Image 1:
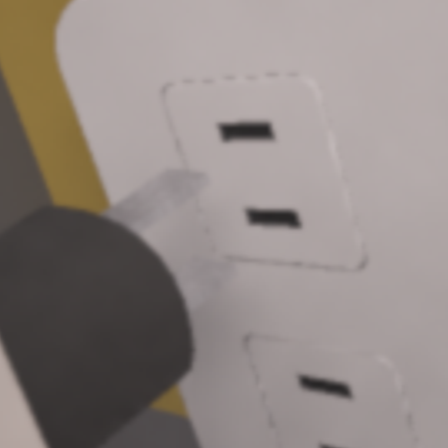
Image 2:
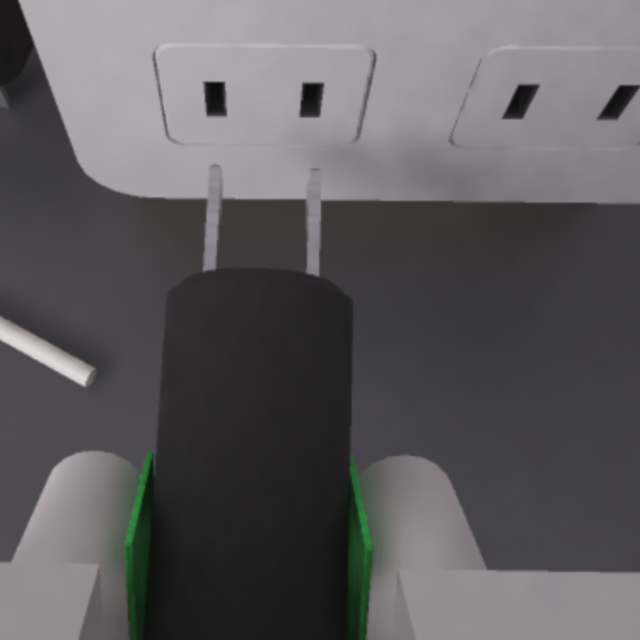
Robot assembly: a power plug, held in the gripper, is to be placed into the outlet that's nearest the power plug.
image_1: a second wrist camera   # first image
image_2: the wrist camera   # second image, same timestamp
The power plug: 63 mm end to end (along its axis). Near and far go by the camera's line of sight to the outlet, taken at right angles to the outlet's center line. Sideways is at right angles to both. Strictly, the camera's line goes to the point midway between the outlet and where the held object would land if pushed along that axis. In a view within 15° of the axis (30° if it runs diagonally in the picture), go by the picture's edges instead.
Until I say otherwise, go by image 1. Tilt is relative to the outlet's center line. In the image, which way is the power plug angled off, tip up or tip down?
Tip down
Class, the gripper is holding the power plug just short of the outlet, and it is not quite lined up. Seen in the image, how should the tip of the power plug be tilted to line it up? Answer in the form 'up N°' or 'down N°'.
up 7°
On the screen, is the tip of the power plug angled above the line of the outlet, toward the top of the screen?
No
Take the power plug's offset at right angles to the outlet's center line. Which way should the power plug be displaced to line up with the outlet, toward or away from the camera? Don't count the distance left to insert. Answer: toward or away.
toward
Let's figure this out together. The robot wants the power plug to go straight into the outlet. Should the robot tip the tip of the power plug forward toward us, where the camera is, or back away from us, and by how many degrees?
Back away from us, 6 degrees.
